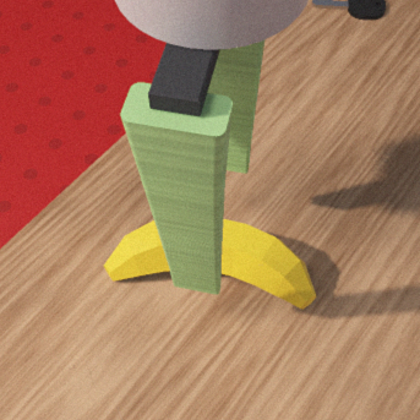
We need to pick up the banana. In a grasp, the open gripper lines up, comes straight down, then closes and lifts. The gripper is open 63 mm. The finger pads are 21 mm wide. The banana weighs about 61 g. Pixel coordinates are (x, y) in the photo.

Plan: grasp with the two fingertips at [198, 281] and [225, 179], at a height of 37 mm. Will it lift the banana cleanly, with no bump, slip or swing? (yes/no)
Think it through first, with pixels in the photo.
Way in: clear.
Between the pads: nothing. They close 8 mm short of it.
Answer: no
